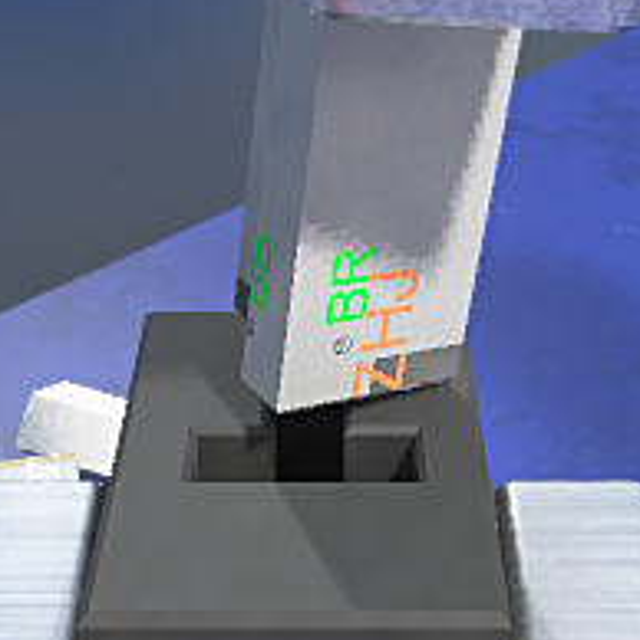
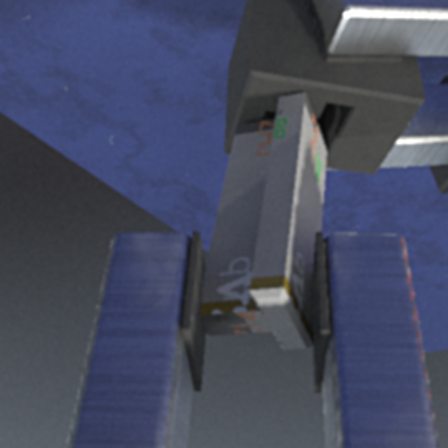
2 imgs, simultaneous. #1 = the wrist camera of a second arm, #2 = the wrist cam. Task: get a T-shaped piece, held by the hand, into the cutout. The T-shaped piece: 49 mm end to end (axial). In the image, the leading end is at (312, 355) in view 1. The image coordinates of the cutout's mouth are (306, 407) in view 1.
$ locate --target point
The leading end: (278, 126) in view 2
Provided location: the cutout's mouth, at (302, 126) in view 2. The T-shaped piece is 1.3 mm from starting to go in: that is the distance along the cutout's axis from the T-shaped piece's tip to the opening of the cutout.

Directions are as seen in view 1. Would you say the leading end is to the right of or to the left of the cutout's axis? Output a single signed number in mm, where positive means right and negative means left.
+0.6

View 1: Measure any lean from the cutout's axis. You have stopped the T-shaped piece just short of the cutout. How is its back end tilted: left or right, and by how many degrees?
Right, 8°

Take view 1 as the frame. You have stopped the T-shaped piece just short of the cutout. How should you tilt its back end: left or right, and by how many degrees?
Left, 8°

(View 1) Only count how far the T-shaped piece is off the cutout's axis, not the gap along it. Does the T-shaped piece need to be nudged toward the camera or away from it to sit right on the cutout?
Toward it

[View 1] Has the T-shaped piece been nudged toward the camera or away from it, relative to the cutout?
Away from it

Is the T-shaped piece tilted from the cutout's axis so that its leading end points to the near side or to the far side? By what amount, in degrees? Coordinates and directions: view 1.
8 degrees to the near side

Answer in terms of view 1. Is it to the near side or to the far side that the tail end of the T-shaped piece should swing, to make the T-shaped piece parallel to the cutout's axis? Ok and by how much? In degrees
8 degrees to the near side

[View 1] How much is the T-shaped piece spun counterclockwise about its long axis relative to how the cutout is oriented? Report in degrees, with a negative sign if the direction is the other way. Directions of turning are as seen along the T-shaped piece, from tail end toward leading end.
+32
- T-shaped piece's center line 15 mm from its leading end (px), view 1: (334, 192)
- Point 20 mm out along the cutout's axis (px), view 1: (302, 195)
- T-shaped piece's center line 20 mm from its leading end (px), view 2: (268, 194)
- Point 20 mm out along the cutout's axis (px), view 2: (305, 203)
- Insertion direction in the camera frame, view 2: [0.00, -0.79, 0.61]
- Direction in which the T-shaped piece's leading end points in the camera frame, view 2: [0.12, -0.68, 0.72]
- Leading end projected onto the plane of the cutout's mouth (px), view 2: (278, 121)
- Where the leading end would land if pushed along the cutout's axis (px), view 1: (312, 367)

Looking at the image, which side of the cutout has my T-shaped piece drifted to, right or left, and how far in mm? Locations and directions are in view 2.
Left, 5.2 mm

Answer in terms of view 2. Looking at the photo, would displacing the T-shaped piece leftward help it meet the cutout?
No
